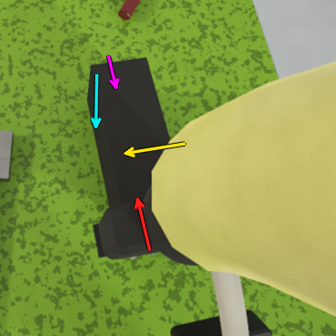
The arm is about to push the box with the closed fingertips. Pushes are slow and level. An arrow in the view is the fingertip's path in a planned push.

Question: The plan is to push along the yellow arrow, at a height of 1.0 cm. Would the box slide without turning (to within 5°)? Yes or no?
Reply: Yes

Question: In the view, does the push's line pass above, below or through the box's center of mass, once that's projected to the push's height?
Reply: Through it

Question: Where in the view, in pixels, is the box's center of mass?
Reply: (129, 143)

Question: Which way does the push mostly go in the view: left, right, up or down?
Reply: left
